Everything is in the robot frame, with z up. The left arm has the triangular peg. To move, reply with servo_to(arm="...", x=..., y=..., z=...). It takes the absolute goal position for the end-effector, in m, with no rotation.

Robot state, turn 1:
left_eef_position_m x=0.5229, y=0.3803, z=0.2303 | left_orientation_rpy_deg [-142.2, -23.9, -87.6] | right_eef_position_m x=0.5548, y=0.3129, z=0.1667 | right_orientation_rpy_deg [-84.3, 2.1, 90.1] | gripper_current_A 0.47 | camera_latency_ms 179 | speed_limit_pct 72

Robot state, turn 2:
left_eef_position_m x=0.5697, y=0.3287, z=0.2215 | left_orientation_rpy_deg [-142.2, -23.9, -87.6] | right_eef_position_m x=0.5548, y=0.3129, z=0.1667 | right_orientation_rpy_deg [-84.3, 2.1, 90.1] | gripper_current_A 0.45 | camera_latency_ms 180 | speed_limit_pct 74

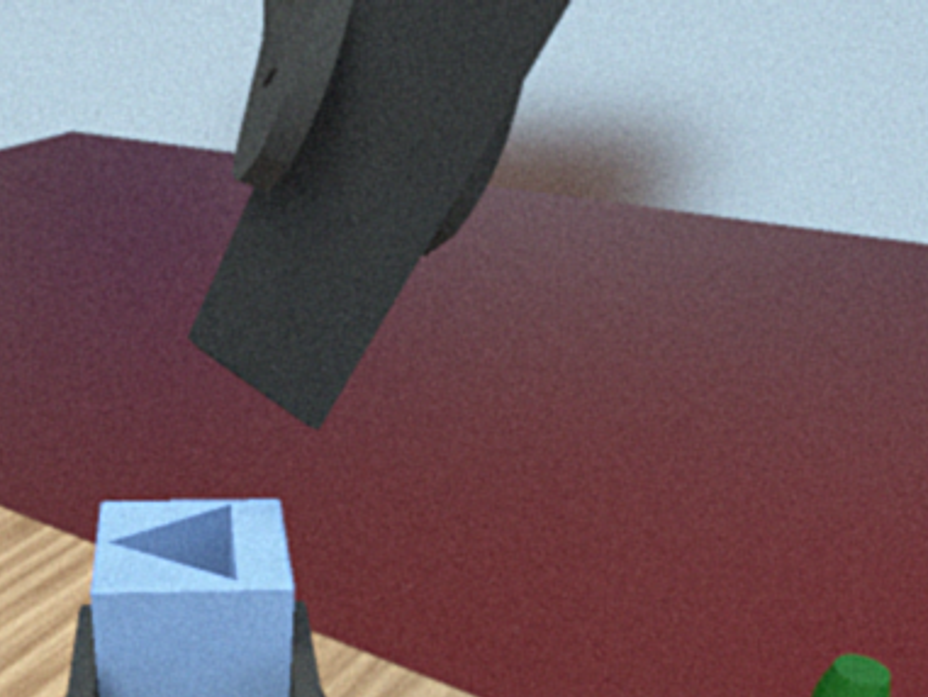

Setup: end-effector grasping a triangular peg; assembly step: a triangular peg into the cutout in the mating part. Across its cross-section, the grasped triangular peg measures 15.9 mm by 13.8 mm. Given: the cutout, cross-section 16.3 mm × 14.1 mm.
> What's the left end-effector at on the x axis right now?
0.5697 m
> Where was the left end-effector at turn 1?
x=0.5229, y=0.3803, z=0.2303
